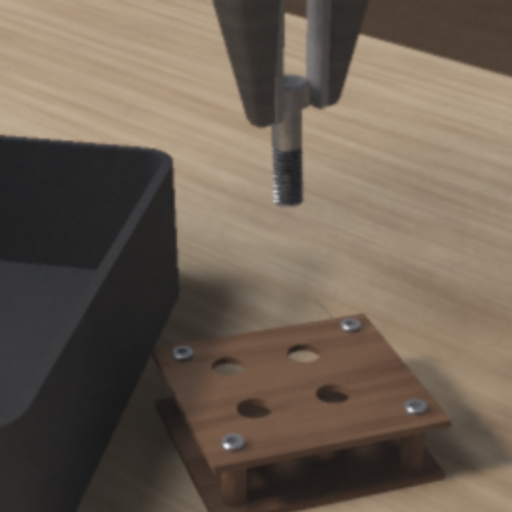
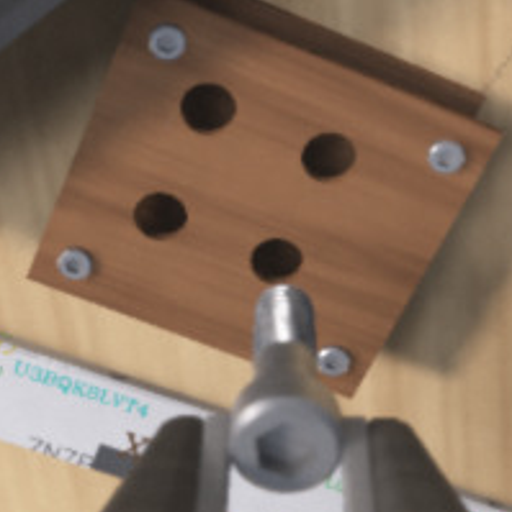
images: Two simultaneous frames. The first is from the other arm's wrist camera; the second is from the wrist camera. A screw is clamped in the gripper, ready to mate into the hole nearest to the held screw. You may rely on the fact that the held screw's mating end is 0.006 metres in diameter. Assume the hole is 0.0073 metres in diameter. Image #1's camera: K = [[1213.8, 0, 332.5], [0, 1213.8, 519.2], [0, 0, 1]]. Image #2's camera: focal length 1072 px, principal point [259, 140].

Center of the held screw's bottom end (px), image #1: [288, 202]
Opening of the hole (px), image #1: [304, 352]
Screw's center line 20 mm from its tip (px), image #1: [285, 97]
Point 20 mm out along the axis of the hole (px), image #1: [306, 268]
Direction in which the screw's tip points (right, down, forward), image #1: [0.00, 0.81, 0.59]
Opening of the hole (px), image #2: [329, 158]
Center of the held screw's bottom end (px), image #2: [284, 309]
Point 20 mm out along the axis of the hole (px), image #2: [335, 229]
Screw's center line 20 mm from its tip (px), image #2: [285, 427]
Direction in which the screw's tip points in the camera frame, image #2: [0.02, -0.34, 0.94]
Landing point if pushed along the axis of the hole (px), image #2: [285, 160]
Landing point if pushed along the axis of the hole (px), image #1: [286, 362]

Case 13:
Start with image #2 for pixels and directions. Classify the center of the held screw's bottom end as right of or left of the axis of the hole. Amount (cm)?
Left, 0.6 cm

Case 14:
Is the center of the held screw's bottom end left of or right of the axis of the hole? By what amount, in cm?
Left, 0.6 cm

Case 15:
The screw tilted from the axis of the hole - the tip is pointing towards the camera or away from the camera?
Away

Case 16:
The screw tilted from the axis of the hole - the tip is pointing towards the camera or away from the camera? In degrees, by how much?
Away, 3°
